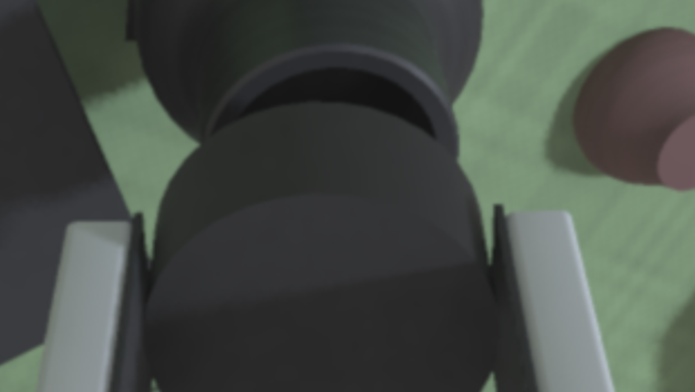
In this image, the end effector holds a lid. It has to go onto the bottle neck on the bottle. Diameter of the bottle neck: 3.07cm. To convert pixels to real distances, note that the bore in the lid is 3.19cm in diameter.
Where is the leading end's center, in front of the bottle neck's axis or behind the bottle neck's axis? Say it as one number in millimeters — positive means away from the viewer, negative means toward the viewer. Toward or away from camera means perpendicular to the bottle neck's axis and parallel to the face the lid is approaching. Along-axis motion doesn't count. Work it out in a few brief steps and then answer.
Leading end at x=319, y=239, bottle neck at x=331, y=158
Gap along the axis ≈ 12.6 mm
Pushed straight on, it lands at x=310, y=174
Its miss has a component of 12.4 px away from the viewer
Scale that way ≈ 6.97 px/mm
Offset = 12.4 / 6.97 = 1.8 mm
Answer: 1.8
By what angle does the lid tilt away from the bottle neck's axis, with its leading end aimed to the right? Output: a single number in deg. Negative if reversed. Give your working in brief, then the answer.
Leading end at x=319, y=239
10 mm back along its center line: x=320, y=296
If it were straight, that would be at x=326, y=296
The difference has a component of 6.2 px to the left
At about 9.4 px/mm, that's 6.2 / 9.4 = 0.7 mm
Its rear end leans asin(0.7 / 10) = 4° that way, so its leading end points to the right
Answer: 4
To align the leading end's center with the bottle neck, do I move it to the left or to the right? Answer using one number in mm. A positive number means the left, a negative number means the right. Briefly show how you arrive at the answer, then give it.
Leading end at x=319, y=239, bottle neck at x=331, y=158
Gap along the axis ≈ 12.6 mm
Pushed straight on, it lands at x=310, y=174
Its miss has a component of 23.2 px to the left
Scale that way ≈ 8.47 px/mm
Offset = 23.2 / 8.47 = 2.7 mm
Answer: -2.7
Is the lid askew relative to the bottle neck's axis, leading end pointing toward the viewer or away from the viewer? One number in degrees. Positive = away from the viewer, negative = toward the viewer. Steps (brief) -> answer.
Leading end at x=319, y=239
10 mm back along its center line: x=320, y=296
If it were straight, that would be at x=326, y=296
The difference has a component of 0.6 px toward the viewer
At about 7.38 px/mm, that's 0.6 / 7.38 = 0.1 mm
Its rear end leans asin(0.1 / 10) = 1° that way, so its leading end points away from the viewer
Answer: 1
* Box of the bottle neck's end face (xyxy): [206, 51, 455, 258]
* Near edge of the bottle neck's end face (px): x=316, y=52
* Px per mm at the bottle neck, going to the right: 8.5
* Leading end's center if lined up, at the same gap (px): x=341, y=223
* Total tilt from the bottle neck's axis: 4°
